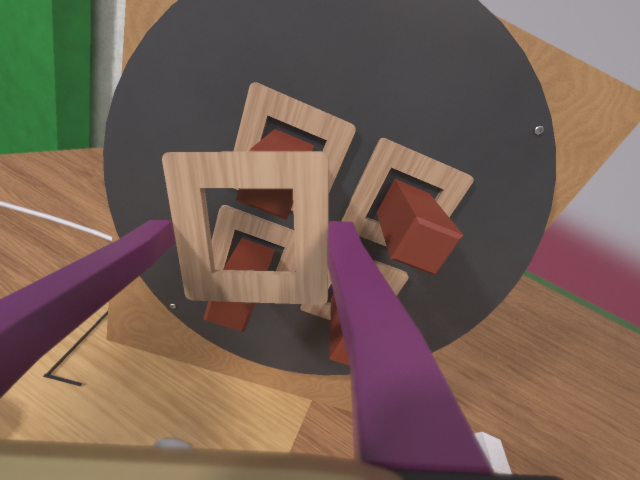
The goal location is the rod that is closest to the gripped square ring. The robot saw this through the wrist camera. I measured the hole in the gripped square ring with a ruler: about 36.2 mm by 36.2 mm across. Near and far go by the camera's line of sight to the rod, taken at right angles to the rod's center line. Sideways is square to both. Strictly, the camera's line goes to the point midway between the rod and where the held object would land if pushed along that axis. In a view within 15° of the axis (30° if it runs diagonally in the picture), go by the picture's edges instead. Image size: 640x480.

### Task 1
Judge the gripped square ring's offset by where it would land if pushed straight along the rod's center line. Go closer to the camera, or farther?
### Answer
Closer.
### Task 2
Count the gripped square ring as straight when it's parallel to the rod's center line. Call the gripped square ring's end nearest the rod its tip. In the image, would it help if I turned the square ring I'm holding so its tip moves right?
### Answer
No
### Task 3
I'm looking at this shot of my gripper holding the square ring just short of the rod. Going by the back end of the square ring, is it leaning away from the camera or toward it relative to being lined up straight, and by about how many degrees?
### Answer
Toward the camera, 7°
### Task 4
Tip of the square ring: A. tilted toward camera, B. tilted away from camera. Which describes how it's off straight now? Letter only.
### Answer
B
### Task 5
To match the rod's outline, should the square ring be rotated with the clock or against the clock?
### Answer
with
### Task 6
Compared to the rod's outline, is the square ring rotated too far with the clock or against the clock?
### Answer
against
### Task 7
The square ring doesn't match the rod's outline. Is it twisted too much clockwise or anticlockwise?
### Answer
anticlockwise
